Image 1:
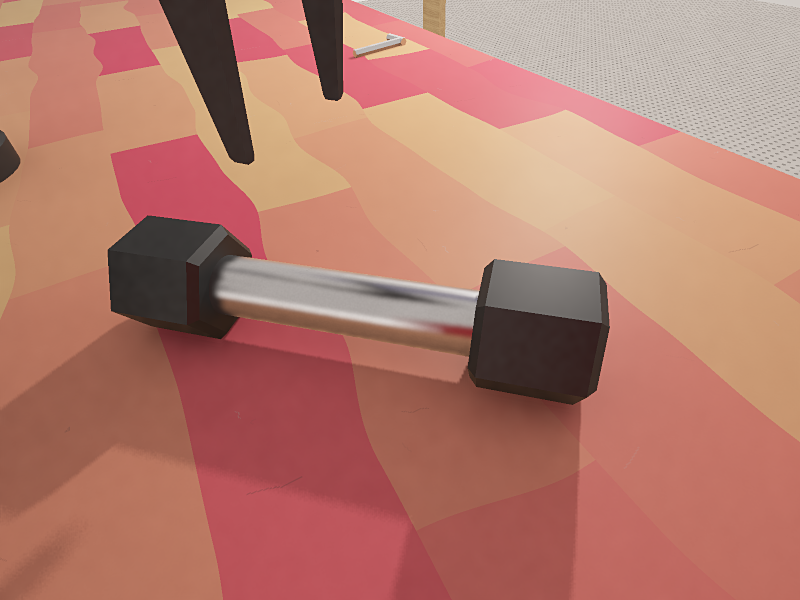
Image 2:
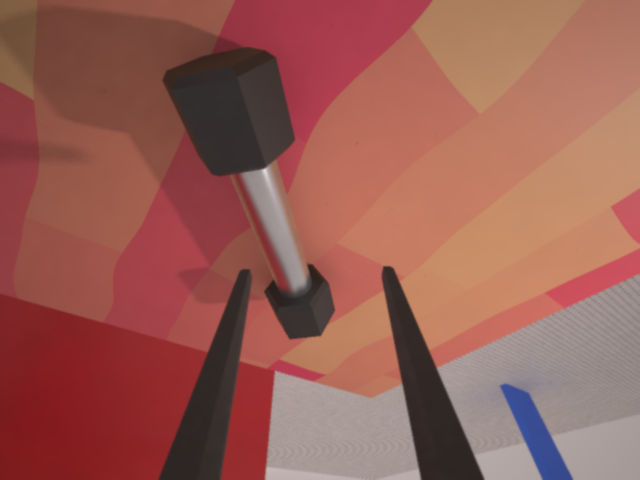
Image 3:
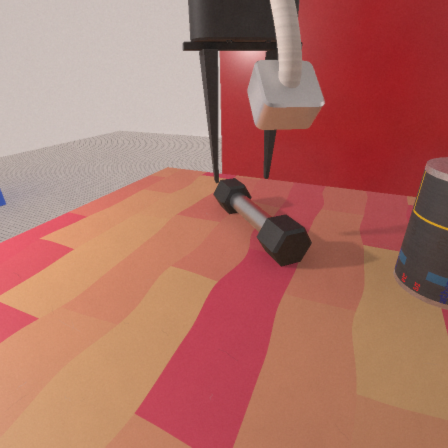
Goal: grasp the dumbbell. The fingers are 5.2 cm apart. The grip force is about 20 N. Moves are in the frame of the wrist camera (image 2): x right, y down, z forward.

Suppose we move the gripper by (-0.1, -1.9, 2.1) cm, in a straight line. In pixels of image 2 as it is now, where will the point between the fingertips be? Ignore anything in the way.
(316, 226)

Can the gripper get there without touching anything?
Yes.

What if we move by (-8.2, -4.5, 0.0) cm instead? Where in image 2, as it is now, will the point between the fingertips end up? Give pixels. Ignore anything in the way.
(109, 158)
